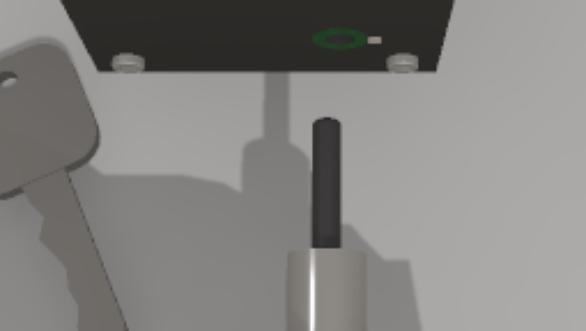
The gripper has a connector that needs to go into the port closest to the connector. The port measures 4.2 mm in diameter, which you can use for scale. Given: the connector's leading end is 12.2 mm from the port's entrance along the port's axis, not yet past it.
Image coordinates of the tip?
(326, 120)
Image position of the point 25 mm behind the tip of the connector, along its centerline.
(326, 309)
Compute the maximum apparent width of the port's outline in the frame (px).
29 px
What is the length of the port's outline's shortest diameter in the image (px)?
11 px
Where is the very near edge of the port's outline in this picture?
(339, 33)
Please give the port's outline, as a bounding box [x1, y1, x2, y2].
[325, 33, 354, 44]
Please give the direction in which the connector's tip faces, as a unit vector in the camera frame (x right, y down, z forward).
[0.00, -0.93, 0.37]
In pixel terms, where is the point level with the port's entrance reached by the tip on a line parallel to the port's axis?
(326, 37)
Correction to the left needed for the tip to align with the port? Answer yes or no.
No
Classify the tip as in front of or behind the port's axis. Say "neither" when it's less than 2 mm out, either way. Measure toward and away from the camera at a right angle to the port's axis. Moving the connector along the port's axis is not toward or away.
neither
